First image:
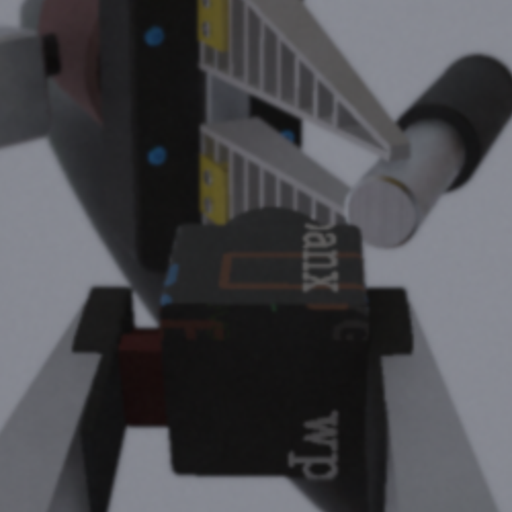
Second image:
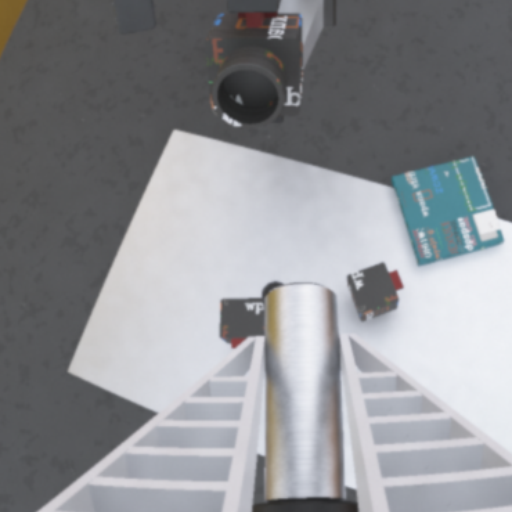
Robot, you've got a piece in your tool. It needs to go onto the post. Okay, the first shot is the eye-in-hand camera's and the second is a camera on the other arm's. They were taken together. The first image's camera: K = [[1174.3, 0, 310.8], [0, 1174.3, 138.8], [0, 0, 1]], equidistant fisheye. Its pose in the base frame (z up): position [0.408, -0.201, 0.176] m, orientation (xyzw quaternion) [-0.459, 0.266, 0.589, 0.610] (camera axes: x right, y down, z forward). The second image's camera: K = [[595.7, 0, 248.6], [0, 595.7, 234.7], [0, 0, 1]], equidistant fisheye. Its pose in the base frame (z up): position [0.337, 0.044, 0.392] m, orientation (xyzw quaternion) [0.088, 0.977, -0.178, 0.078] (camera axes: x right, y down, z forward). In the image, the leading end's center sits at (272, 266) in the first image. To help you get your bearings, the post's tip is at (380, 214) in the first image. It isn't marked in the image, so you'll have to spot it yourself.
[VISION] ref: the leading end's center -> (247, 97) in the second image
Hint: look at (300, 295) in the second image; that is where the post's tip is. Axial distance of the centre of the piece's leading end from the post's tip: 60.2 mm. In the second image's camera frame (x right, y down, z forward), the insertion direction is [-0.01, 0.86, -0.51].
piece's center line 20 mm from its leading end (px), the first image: (268, 336)
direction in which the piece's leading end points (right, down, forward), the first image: [0.00, -0.38, 0.93]
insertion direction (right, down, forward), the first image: [0.33, -0.27, 0.90]
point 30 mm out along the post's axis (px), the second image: (297, 185)
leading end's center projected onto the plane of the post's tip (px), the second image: (244, 296)
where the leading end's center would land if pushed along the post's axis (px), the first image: (380, 154)
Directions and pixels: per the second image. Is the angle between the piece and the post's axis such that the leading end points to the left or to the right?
left
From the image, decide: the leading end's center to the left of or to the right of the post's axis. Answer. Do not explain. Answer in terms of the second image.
left
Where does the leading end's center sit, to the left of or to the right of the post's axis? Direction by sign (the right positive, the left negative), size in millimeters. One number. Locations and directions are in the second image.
-12.6
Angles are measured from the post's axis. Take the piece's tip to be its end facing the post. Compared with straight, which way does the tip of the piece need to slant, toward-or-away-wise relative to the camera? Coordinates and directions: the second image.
Away from the camera
